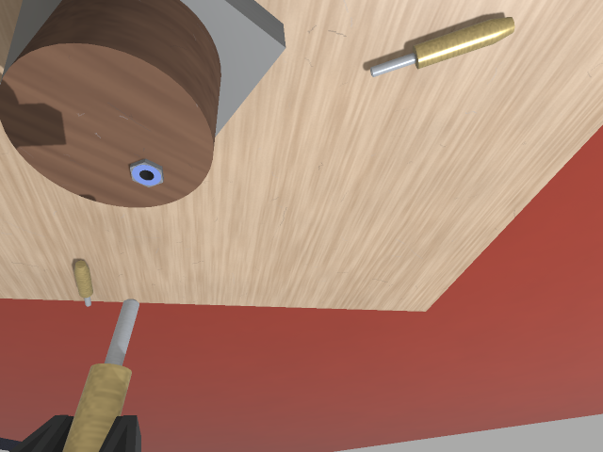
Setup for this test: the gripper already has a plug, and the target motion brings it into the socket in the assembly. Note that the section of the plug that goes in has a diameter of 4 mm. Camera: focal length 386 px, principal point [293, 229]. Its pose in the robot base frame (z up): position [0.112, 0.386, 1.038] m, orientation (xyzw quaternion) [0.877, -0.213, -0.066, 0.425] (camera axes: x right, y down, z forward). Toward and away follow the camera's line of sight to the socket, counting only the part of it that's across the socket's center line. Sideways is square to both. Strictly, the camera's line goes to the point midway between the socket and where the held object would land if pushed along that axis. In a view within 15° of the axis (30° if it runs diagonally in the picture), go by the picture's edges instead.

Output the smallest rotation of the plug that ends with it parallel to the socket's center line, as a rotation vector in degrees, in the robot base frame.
[2, 3, 0]
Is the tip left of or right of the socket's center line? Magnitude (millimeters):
3.9 mm right
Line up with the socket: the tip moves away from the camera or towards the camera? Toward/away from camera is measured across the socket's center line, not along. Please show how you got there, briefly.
Tip at [132, 301], socket at [146, 175]
Gap along the axis ≈ 37.1 mm
Pushed straight in, it lands at [155, 199]
Its miss has a component of 21.1 px away from the camera
Scale that way ≈ 2.2 px/mm
Offset = 21.1 / 2.2 = 9.6 mm
Answer: Towards
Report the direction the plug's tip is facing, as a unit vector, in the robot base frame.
[0.06, -0.03, -1.00]
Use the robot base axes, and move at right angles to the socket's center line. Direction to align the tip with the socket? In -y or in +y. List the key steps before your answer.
Move right ≈ -3.9 mm, along [0.64, -0.77, 0.00]
Move away from the camera ≈ -9.6 mm, along [-0.77, -0.64, 0.00]
y: -3.9 × -0.77 + -9.6 × -0.64 = 9.1 mm
Answer: +y
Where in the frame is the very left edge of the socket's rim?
[139, 173]
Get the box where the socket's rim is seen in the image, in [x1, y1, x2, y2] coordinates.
[139, 170, 154, 180]
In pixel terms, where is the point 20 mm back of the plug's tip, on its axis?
[108, 379]
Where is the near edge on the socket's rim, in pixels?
[147, 170]
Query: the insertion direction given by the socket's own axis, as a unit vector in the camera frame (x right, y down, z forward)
[-0.06, -0.77, 0.63]
